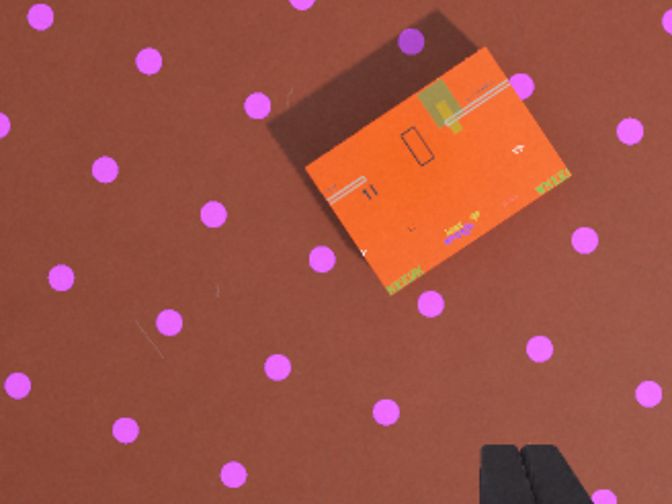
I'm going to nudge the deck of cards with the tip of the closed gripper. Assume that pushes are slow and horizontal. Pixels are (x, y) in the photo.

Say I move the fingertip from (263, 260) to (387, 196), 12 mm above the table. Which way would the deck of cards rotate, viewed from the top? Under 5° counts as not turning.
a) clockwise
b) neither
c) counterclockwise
b
